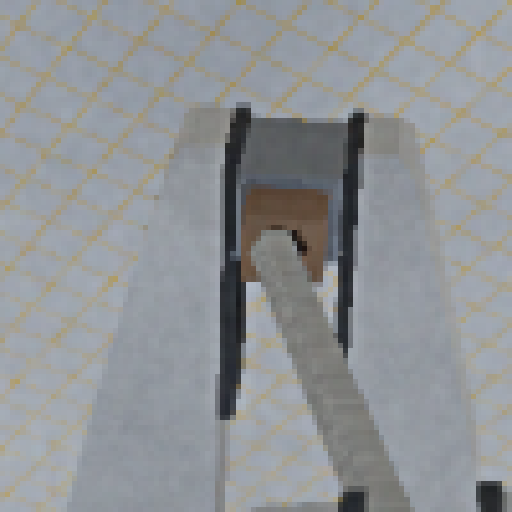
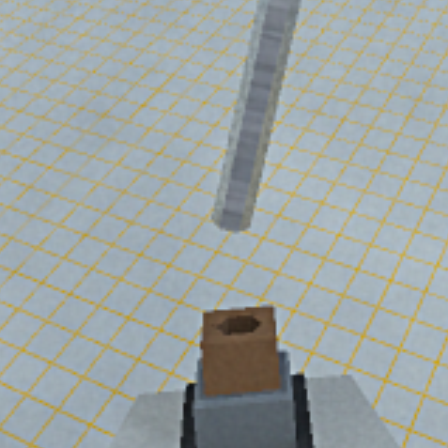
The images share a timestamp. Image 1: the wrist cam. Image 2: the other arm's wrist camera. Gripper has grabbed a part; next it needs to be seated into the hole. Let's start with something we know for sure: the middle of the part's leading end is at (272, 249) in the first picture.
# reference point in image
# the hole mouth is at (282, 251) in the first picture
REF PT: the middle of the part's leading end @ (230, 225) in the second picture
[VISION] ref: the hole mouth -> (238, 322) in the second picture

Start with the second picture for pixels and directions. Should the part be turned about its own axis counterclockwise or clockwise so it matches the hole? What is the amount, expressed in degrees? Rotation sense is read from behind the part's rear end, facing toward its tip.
Can't tell exactly from this view: probably between 18 degrees clockwise and 11 degrees counterclockwise. I'd look again from closer, or from another side.

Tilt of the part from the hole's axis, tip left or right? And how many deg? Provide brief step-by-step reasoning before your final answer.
Tip at (230, 225)
20 mm back along its center line: (261, 81)
If it were straight, that would be at (217, 79)
The difference has a component of 43.6 px right
At about 7.75 px/mm, that's 43.6 / 7.75 = 5.6 mm
Its rear end leans asin(5.6 / 20) = 16° that way, so its tip points left
Answer: left, 16 degrees

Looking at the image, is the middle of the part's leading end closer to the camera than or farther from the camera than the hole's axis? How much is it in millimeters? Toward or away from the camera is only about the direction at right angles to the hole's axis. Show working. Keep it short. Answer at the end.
The second picture: tip at (230, 225), hole at (238, 322)
The first picture: tip at (272, 249), hole at (282, 251)
Let g be the gap along the axis, d the offset away from the second picture's camera, and s the offset to the right in the second picture
s ≈ -0.1 mm
In the second picture it looks 12.4 mm out along the axis: 0.89 g + 0.46 d = 12.4
In the first picture it looks 0.0 mm out along the axis: 0.48 g - 0.87 d - 0.14 s = 0.0
Solving: g = 10.8 mm, d = 6.0 mm
Answer: farther, 6.0 mm
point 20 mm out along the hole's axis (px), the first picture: (265, 345)
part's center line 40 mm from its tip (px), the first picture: (365, 471)
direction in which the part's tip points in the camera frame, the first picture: [-0.33, -0.29, 0.90]
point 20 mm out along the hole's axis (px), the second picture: (226, 174)
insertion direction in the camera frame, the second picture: [0.06, 0.98, 0.19]
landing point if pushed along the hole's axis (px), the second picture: (236, 301)
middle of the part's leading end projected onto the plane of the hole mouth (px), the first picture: (281, 203)

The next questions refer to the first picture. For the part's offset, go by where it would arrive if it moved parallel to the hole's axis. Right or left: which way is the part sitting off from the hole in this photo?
left

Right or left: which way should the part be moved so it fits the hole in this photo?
right
